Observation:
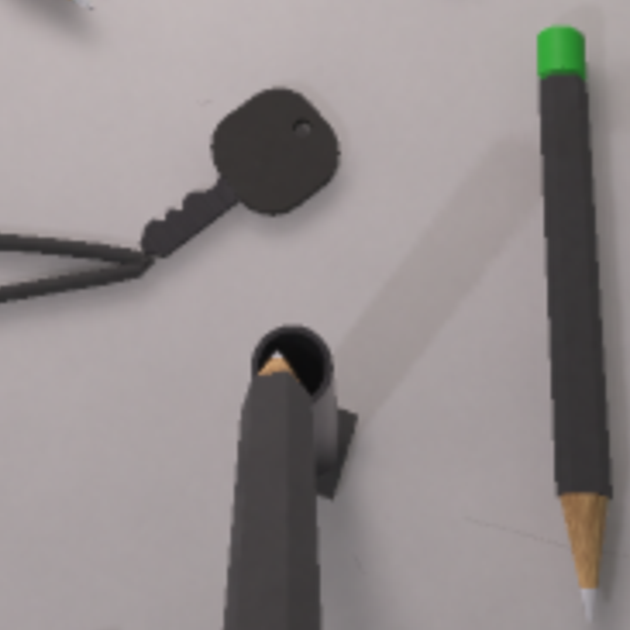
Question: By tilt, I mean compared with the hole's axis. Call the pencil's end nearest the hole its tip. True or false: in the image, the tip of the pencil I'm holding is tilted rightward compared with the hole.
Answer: False
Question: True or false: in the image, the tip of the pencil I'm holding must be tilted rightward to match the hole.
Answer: True
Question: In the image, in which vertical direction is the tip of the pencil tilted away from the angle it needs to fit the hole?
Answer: Up
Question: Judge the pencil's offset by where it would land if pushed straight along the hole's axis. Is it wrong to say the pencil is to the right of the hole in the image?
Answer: Yes
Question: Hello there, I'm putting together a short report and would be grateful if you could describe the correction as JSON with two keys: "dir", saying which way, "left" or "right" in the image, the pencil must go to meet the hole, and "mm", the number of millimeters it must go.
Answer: {"dir": "right", "mm": 1.9}
